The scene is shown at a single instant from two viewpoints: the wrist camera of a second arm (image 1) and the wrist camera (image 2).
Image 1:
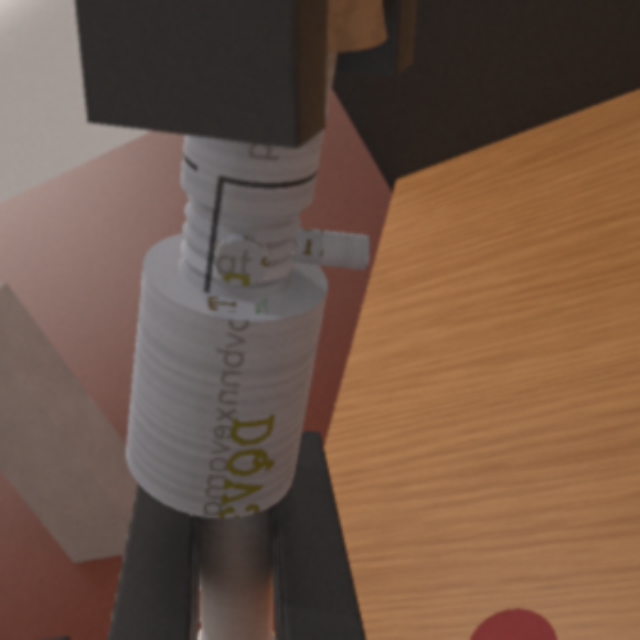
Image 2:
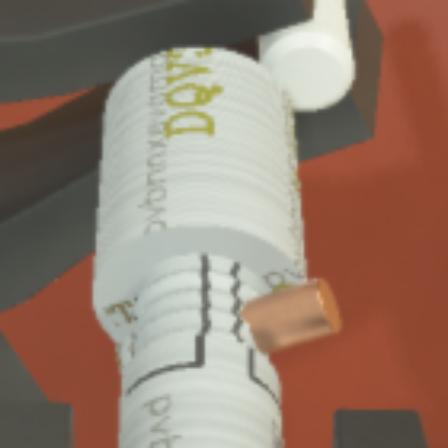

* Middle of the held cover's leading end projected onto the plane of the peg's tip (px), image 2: (198, 96)
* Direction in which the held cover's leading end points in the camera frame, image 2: [0.05, -0.59, 0.81]
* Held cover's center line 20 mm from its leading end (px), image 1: (229, 310)
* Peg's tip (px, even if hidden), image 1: (233, 431)
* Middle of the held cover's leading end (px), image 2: (198, 118)
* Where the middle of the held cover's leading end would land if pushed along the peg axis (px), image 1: (210, 488)
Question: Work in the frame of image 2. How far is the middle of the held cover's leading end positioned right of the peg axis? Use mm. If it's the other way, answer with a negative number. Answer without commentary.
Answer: -11.6
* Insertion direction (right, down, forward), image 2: [0.07, -0.47, 0.88]
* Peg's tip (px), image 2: (307, 77)
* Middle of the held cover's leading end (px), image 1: (209, 458)
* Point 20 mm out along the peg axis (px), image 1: (231, 292)
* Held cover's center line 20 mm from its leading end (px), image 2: (199, 260)
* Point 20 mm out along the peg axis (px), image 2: (320, 191)
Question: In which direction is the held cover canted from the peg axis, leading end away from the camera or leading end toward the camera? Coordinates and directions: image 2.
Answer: Toward
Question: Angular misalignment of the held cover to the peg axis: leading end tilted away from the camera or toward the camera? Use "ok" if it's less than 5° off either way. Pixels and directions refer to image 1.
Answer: ok
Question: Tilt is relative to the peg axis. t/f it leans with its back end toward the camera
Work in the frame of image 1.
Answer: true
